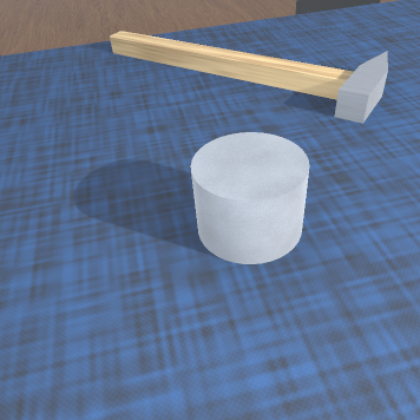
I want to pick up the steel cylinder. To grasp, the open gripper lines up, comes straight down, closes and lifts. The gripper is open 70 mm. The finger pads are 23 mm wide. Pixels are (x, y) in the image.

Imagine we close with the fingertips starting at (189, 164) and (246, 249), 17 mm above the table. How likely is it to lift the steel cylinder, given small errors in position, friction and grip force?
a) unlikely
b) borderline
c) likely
c
